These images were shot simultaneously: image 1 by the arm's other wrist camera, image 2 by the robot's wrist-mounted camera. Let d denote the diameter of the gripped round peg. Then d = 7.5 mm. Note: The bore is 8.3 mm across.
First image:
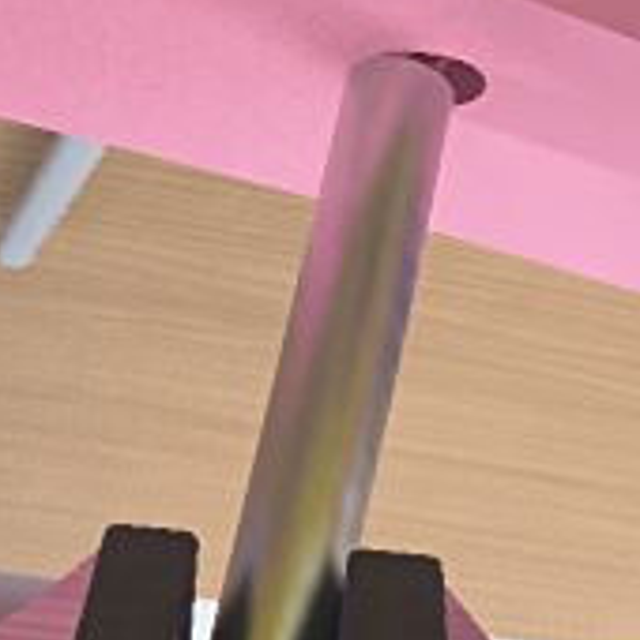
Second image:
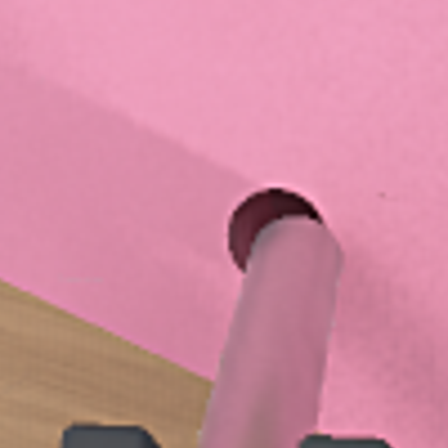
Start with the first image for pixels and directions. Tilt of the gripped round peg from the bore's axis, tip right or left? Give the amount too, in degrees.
right, 7°

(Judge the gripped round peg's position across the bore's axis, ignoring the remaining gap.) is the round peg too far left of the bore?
yes

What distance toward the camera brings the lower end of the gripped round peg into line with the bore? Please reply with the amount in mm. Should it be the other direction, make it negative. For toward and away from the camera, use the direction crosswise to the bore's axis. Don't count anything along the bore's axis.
-1.4

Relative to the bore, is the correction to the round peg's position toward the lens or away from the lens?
Away from the lens

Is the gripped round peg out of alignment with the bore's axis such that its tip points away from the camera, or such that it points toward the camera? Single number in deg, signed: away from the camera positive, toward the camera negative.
6

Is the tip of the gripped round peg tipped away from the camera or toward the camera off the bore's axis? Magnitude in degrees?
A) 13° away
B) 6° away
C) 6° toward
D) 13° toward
B

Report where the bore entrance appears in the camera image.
(426,81)

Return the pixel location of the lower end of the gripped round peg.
(402,78)

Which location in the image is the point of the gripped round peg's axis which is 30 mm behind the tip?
(310,486)

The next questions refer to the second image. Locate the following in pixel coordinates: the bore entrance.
(277,238)

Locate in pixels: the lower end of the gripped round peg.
(297,256)

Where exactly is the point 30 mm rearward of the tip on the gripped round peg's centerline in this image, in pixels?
(259,428)

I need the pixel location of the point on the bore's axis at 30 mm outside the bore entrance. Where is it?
(176,361)

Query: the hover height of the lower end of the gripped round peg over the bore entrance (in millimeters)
0.6 mm

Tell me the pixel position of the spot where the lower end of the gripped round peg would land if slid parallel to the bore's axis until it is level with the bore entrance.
(299,254)

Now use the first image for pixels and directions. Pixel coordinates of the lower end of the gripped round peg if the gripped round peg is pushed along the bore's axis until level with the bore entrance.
(402,70)
